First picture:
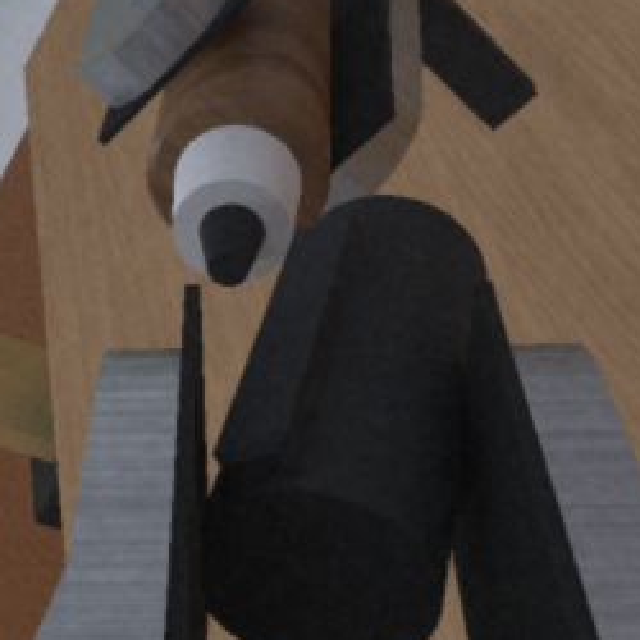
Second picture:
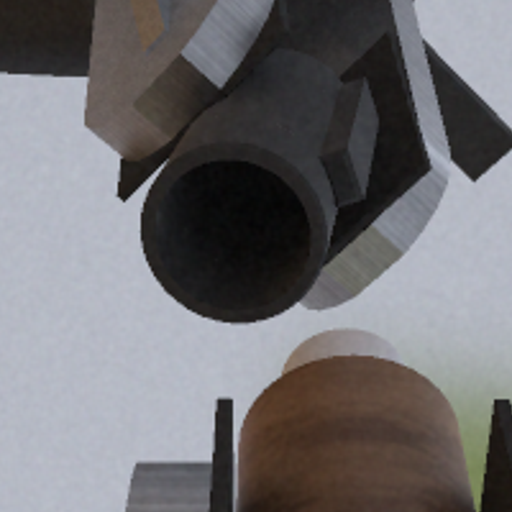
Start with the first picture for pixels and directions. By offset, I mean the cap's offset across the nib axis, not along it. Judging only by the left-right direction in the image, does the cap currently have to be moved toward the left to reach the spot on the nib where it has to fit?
Yes
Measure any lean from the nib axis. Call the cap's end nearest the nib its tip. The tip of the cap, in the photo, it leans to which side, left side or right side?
right
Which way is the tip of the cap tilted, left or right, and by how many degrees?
Right, 10 degrees
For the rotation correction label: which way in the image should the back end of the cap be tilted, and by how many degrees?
Right, 10°
